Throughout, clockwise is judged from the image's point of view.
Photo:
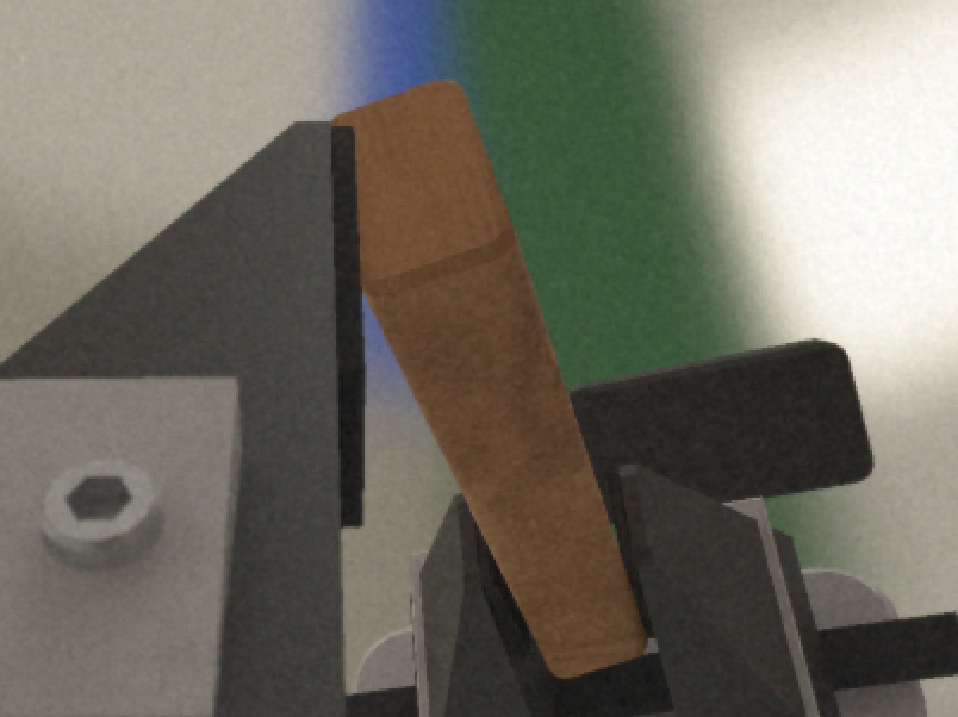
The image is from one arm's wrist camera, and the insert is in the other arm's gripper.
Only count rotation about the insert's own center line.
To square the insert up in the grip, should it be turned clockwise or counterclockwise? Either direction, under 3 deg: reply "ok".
clockwise
